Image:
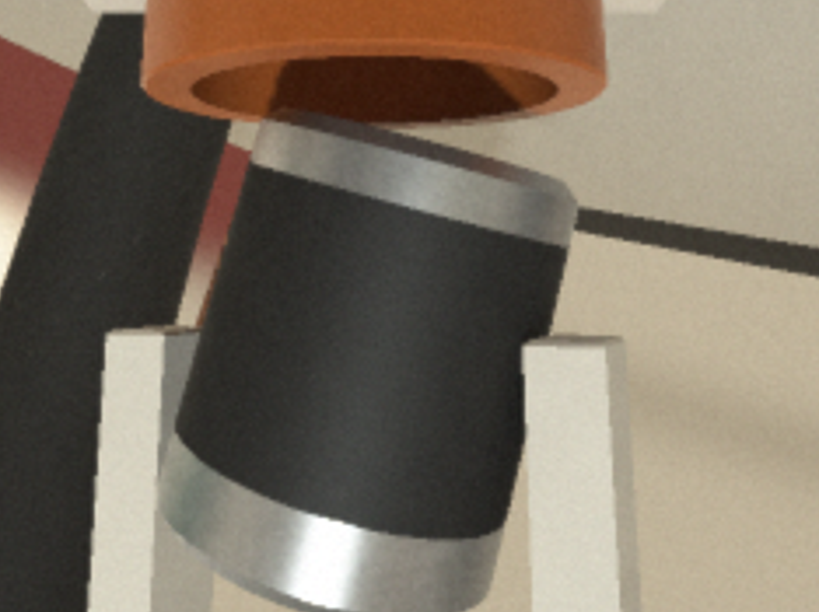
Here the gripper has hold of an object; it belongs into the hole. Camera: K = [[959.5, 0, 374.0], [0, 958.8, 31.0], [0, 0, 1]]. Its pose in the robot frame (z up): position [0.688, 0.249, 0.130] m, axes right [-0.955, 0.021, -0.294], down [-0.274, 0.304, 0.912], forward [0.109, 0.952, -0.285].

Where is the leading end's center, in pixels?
(421, 145)

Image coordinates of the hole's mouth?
(374, 96)

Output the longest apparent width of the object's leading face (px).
294

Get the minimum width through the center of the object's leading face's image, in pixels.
12

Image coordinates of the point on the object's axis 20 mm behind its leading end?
(380, 309)

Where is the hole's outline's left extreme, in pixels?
(194, 96)

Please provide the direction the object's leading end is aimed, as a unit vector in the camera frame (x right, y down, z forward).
[0.26, -0.96, 0.14]

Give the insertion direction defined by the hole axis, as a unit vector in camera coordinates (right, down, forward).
[0.00, -0.97, 0.25]

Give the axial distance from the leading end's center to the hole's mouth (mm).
5

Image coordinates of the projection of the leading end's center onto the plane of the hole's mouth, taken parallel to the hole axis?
(421, 105)

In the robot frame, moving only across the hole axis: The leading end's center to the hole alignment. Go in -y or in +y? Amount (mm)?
Can't tell exactly from this view: probably between 10 mm -y and 0 mm. A closer look or another angle would help.

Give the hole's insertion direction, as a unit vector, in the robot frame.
[0.29, -0.06, -0.95]

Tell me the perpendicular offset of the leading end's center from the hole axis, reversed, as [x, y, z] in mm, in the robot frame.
[5.3, -6.5, 2.0]

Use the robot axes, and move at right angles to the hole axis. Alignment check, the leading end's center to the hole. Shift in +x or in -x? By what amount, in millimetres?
5 mm +x

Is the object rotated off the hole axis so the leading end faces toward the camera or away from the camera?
toward

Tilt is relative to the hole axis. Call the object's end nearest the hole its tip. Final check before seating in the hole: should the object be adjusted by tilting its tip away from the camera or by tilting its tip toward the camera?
It should be adjusted by tilting its tip 5° away from the camera.

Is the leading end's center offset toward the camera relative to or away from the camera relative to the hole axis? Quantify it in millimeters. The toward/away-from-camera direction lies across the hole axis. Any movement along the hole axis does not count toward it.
Can't tell exactly from this view: somewhere between 2 mm away and 12 mm away. I'd look again from closer, or from another side.

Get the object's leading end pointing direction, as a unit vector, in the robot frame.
[0.03, -0.15, -0.99]

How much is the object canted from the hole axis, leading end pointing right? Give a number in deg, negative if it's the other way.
+15
